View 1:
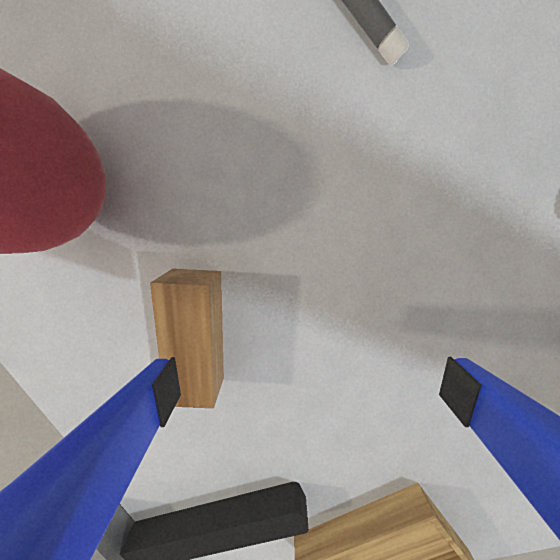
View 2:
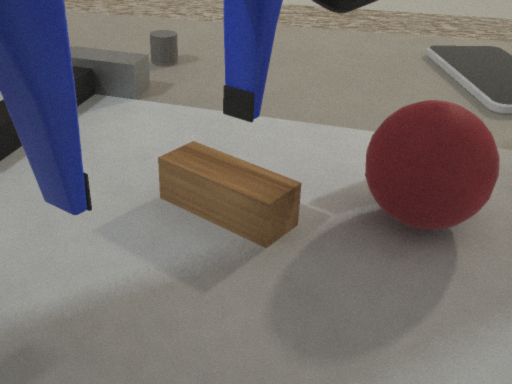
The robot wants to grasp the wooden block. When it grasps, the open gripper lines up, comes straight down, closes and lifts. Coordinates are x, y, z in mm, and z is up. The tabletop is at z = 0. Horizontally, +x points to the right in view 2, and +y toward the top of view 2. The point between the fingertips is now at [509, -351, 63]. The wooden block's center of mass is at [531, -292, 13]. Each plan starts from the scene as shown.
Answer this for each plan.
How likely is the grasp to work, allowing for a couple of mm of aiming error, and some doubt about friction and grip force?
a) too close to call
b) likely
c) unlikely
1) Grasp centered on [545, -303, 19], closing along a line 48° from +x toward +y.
b
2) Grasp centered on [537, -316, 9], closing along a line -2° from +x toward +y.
c
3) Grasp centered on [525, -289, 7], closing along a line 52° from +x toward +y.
b
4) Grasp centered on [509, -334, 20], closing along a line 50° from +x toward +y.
c
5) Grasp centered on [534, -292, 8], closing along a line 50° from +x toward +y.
b
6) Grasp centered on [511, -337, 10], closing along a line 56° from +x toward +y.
c
